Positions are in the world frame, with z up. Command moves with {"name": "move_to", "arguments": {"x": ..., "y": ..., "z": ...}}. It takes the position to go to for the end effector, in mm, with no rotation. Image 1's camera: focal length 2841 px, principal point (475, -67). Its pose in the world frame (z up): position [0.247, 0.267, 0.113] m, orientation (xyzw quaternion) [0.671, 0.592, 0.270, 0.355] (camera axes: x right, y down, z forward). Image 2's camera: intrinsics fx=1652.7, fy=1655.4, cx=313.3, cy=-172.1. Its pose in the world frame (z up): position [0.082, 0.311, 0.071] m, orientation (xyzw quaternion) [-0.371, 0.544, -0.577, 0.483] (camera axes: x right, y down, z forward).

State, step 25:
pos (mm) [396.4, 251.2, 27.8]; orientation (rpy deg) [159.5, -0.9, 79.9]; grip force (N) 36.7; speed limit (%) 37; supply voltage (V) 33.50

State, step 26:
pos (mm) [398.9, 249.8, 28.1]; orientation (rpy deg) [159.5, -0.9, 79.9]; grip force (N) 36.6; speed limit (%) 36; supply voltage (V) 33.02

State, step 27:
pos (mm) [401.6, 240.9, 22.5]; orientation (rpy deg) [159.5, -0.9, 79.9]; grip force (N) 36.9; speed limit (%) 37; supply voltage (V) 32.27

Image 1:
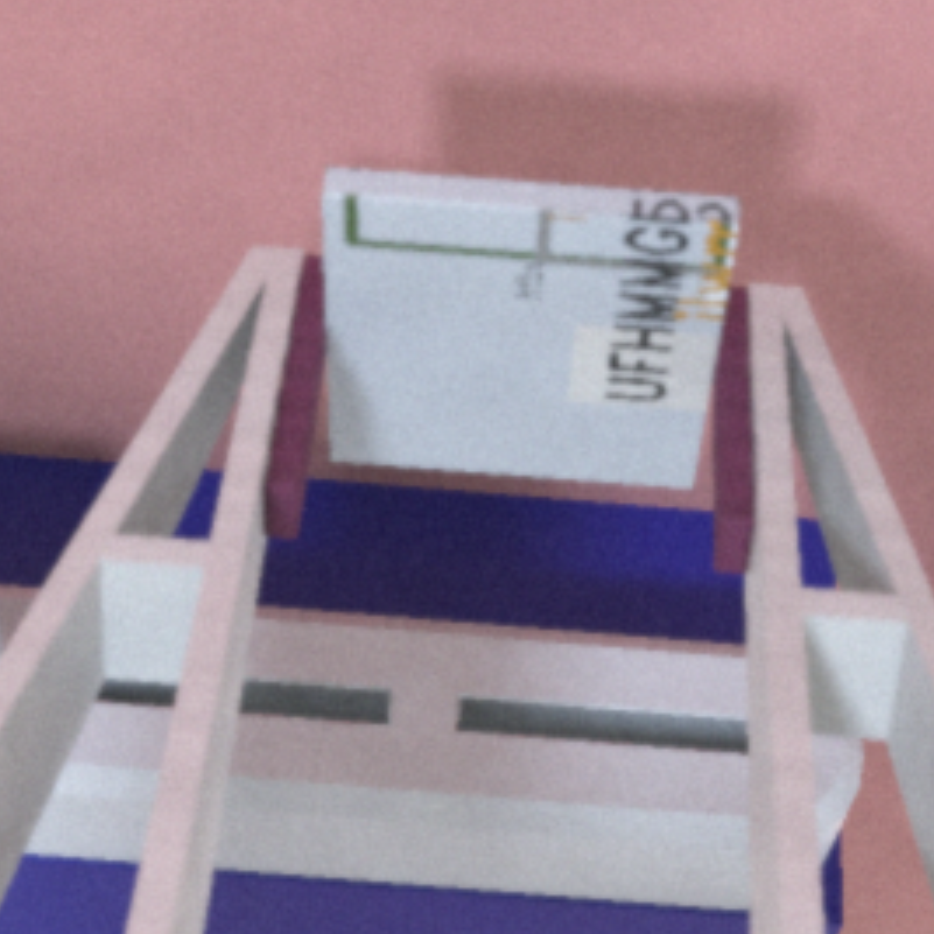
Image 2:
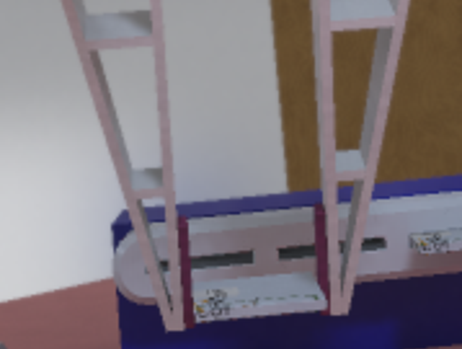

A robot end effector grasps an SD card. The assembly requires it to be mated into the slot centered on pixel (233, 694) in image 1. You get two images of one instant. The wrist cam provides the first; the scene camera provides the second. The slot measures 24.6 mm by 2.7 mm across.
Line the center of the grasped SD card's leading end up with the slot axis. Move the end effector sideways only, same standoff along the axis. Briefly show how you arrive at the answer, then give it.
Now at [401.6, 240.9, 22.5]
Move by [-4.0, -18.2, -0.3]
x: 401.6 - 4.0 = 397.6
y: 240.9 - 18.2 = 222.7
z: 22.5 - 0.3 = 22.2
Answer: {"name": "move_to", "arguments": {"x": 397.6, "y": 222.7, "z": 22.2}}

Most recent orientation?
[159.5, -0.9, 79.9]

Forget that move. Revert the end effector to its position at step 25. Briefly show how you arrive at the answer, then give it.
Now at [401.6, 240.9, 22.5]
Move by [-5.2, 10.3, 5.3]
x: 401.6 - 5.2 = 396.4
y: 240.9 + 10.3 = 251.2
z: 22.5 + 5.3 = 27.8
Answer: {"name": "move_to", "arguments": {"x": 396.4, "y": 251.2, "z": 27.8}}
